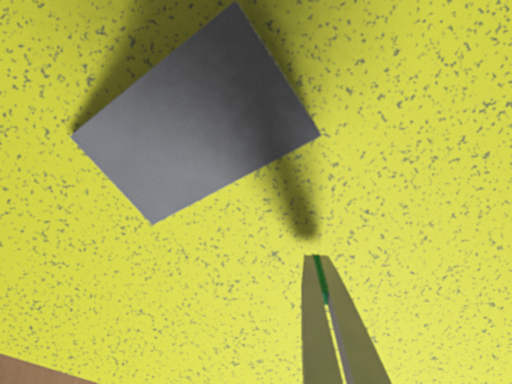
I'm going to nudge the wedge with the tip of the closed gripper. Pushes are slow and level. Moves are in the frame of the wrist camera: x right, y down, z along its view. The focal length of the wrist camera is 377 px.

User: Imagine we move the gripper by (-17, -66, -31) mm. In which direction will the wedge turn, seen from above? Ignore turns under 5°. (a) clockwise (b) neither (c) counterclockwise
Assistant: c
